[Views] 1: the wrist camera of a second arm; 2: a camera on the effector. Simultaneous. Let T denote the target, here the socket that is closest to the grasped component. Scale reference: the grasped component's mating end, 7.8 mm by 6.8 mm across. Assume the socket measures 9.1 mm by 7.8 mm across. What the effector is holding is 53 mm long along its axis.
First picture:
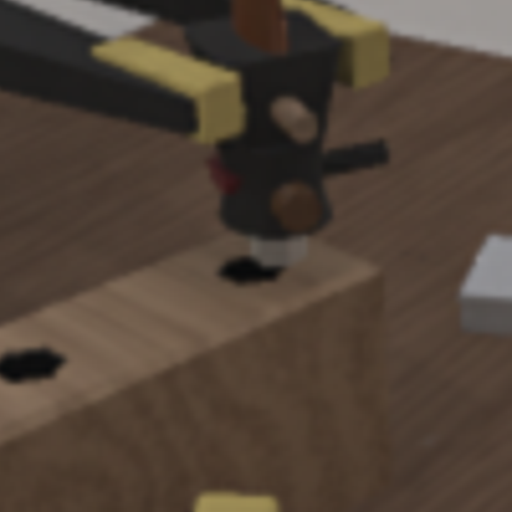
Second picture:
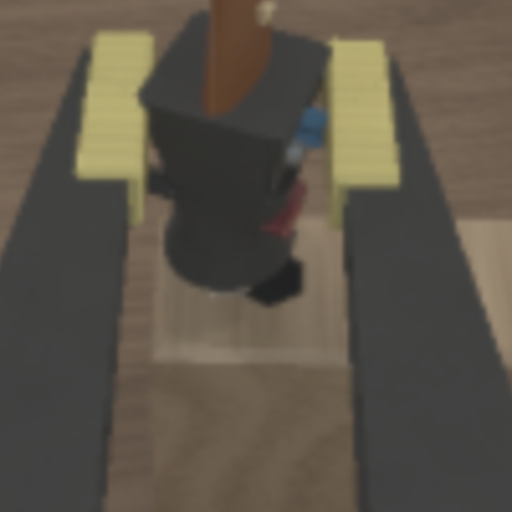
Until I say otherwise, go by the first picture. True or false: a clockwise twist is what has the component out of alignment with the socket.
True
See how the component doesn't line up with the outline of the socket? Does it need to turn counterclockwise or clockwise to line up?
counterclockwise
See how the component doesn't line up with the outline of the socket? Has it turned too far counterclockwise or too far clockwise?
clockwise
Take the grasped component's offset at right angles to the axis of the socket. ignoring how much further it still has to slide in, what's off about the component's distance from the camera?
it's too far
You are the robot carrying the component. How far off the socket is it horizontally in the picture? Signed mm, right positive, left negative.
+4 mm
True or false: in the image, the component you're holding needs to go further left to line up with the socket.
True
